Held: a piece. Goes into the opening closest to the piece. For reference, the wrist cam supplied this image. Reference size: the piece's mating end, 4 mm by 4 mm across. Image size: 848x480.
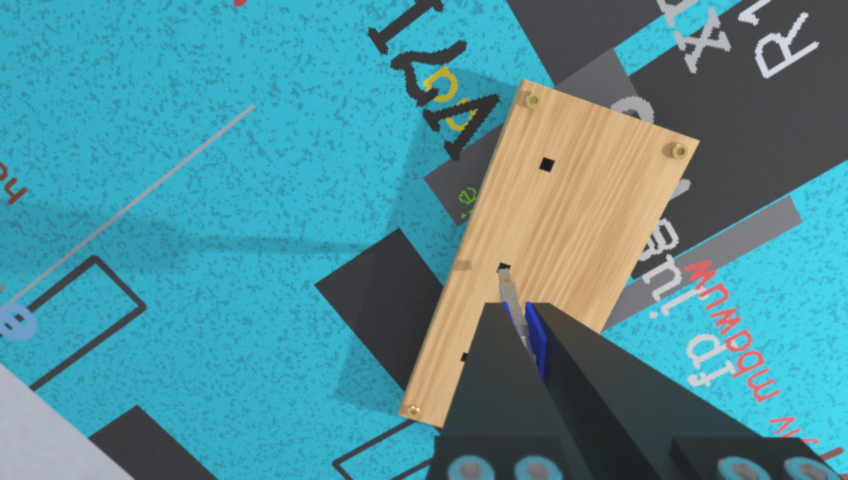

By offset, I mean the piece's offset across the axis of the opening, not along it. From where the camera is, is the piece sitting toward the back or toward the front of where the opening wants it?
front

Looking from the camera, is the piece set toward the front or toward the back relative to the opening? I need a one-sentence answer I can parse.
It is set toward the front.

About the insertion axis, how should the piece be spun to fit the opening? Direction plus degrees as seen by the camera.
CW 26°

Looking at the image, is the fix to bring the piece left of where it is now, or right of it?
The fix is to bring it right.

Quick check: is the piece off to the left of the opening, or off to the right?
It's off to the left.

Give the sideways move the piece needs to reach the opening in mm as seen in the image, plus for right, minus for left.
+1 mm

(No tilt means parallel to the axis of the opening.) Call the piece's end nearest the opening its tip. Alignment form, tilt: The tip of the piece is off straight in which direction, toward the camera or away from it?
The tip is off straight by 2° toward the camera.

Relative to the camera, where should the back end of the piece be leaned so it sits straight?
Toward the camera

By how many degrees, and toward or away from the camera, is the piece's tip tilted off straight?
2 degrees, toward the camera.
